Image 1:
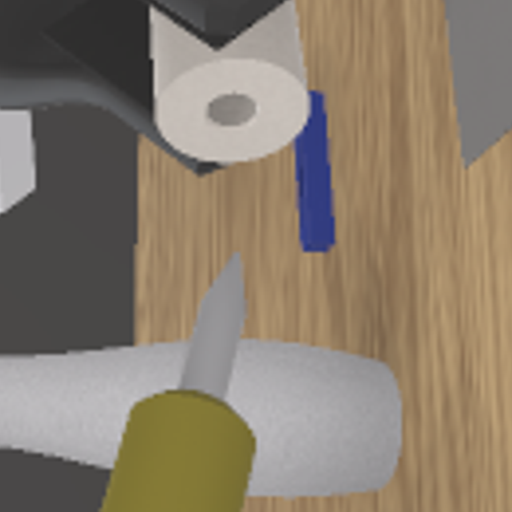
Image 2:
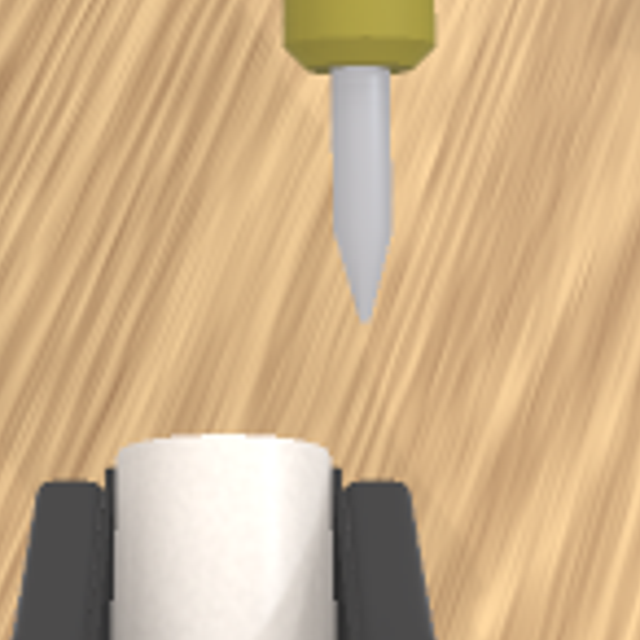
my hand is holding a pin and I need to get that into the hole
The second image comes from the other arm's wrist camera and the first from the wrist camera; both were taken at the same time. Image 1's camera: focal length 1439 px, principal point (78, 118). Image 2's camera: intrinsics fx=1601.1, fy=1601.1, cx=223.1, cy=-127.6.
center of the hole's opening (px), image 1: (232, 112)
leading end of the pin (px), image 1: (237, 253)
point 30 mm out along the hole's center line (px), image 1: (255, 338)
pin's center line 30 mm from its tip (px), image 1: (177, 488)
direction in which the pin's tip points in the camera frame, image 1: [0.27, -0.72, 0.64]
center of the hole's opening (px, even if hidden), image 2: (223, 455)
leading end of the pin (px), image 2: (364, 323)
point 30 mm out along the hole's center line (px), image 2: (223, 107)
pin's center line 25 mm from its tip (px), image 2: (359, 29)
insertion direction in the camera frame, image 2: [0.00, 0.87, -0.50]
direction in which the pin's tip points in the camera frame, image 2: [0.00, 0.97, -0.24]
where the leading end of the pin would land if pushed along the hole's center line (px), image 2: (370, 455)
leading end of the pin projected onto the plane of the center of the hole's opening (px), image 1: (230, 181)
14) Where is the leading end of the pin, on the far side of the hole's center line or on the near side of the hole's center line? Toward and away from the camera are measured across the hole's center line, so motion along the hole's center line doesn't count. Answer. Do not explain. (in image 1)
far side
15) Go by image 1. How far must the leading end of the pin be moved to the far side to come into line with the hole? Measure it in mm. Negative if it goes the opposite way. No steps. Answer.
-12
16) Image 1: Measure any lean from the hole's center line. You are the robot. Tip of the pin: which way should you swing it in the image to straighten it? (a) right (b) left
b
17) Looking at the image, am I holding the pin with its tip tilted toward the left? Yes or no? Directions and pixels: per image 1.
No
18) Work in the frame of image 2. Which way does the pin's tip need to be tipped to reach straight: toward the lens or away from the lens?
Toward the lens, by 16°.
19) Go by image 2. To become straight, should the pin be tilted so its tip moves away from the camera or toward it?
It should be tilted so its tip moves toward the camera.
